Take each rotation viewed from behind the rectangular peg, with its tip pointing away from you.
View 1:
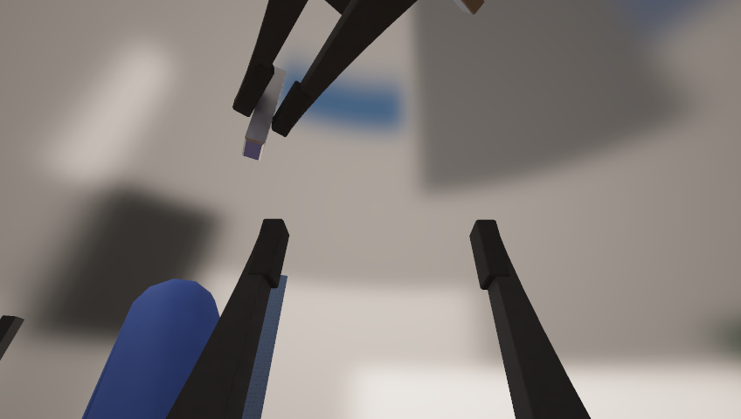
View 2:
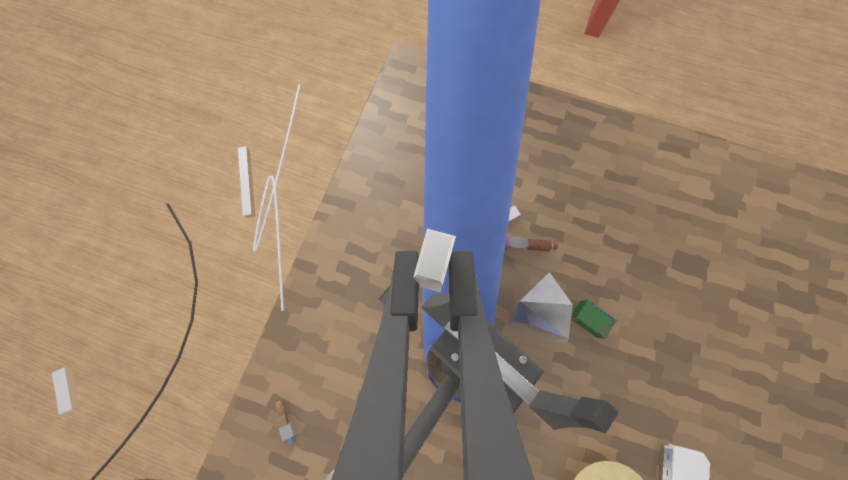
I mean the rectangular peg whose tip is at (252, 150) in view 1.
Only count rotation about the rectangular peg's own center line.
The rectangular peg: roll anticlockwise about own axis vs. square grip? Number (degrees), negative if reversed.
-15

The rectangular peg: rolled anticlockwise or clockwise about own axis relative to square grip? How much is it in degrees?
15° clockwise
